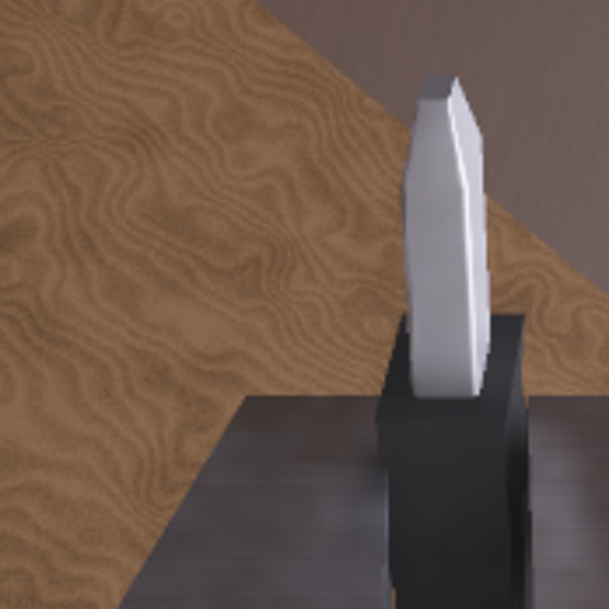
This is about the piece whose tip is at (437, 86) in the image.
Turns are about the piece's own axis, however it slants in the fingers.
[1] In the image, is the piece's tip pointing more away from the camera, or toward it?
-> Toward
